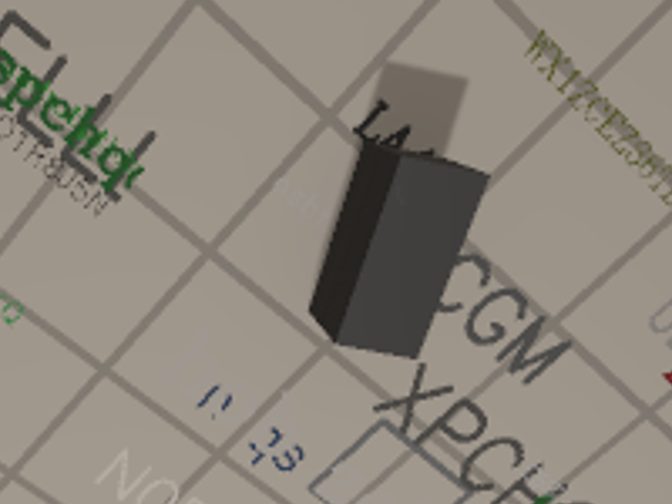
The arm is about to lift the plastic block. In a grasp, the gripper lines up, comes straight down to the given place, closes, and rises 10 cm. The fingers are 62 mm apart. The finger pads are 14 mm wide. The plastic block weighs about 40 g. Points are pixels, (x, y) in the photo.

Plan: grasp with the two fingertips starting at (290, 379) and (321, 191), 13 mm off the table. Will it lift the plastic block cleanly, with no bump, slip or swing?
No.
